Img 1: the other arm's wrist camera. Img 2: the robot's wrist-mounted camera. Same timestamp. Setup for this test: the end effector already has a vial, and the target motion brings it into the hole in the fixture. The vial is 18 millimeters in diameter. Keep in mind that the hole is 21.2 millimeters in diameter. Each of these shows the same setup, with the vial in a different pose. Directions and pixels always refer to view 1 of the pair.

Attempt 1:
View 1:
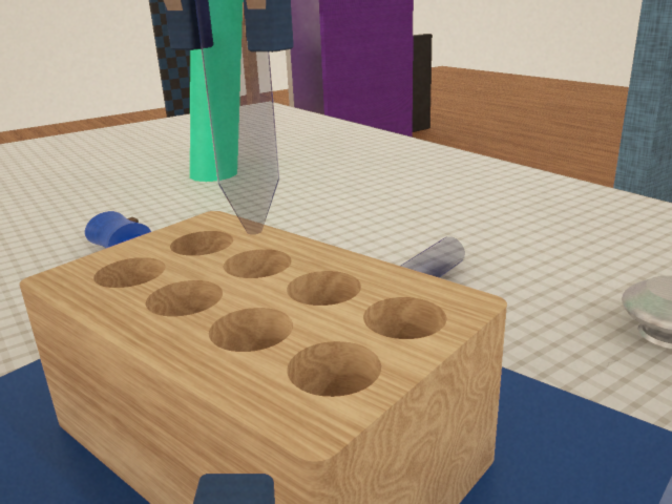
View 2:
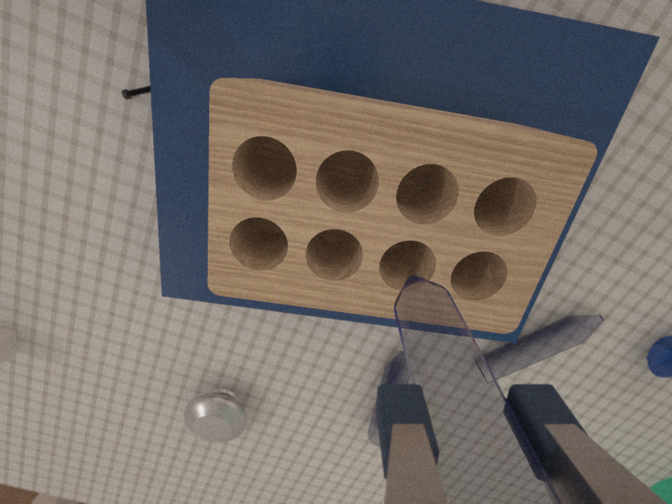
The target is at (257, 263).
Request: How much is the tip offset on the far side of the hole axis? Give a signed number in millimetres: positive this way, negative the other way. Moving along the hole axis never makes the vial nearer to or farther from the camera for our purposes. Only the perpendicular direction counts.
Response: 0.0
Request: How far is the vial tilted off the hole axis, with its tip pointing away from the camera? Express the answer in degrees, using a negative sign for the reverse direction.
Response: 0
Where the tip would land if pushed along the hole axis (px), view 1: (257, 263)

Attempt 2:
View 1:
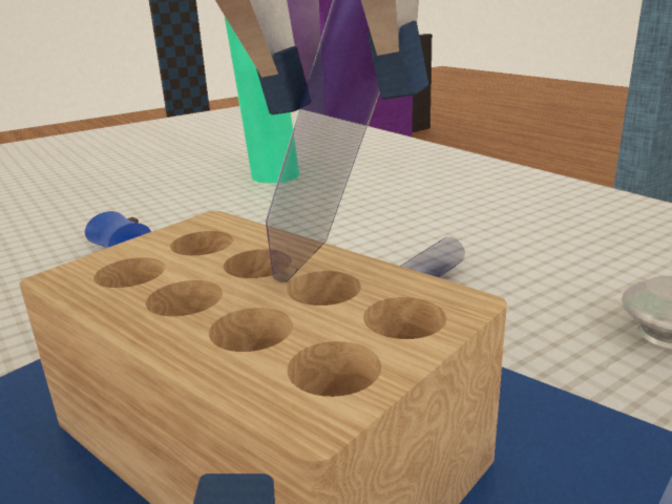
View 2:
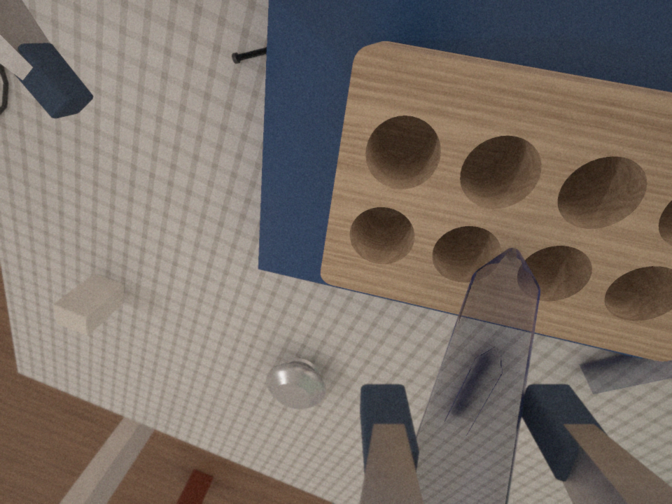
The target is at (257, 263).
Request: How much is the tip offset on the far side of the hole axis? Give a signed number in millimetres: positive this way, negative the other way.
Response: -14.3
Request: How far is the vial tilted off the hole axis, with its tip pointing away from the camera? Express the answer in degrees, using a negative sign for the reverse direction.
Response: 4
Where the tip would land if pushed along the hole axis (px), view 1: (280, 281)

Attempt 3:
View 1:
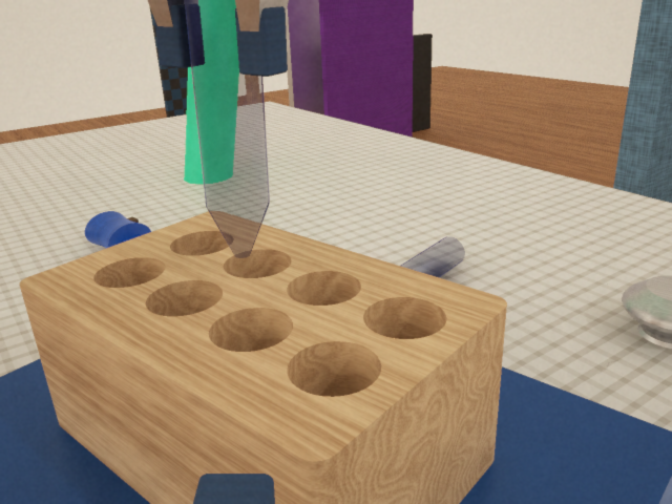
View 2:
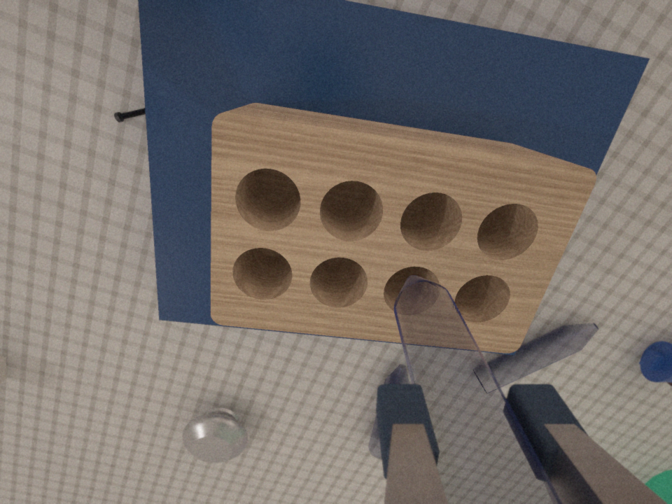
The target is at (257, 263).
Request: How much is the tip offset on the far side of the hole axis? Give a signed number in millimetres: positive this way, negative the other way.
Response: -7.7
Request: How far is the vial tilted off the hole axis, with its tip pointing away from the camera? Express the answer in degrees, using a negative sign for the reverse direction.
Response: 1
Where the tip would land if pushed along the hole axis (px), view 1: (244, 275)

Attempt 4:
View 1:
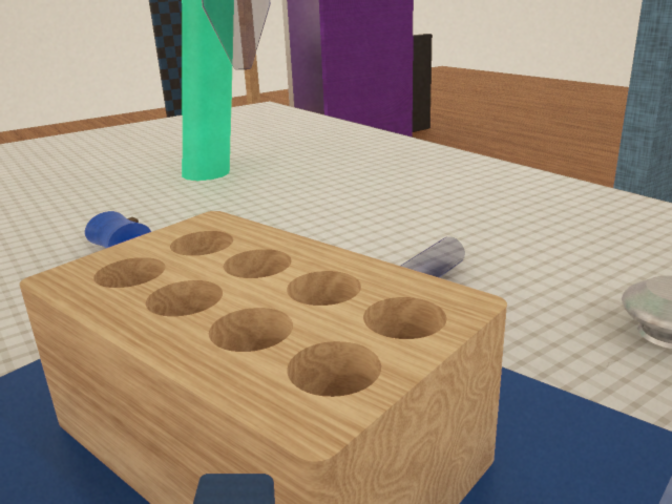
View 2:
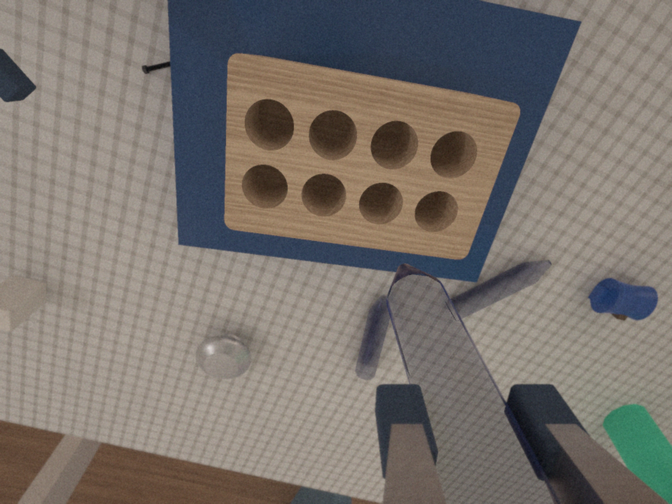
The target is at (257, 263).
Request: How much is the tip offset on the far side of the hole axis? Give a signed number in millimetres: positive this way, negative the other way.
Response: 1.6
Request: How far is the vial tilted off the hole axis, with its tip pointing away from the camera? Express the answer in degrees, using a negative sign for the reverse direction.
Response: -3
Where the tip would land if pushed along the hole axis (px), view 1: (262, 260)

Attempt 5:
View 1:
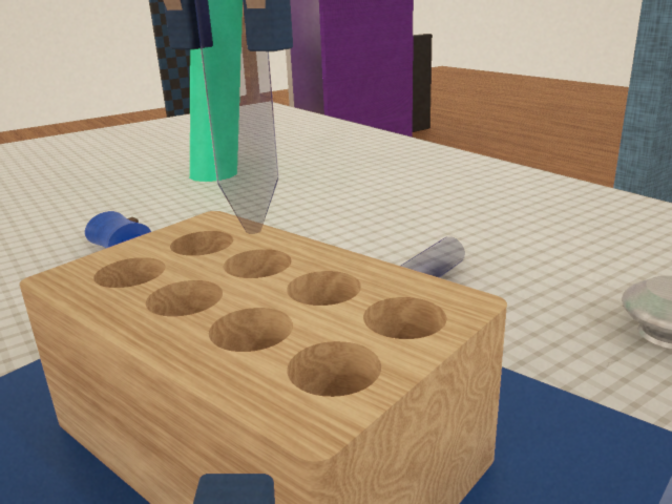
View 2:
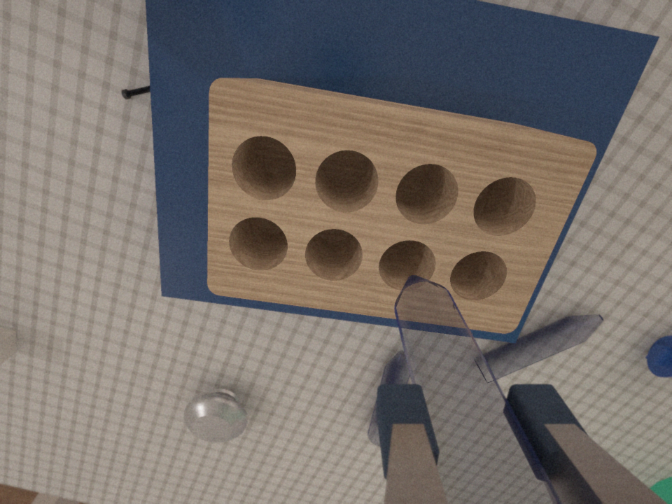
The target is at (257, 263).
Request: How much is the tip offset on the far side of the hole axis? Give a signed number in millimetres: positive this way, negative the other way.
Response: 0.2
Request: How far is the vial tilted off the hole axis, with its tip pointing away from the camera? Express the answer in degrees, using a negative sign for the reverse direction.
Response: 0
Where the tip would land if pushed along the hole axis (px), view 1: (256, 262)
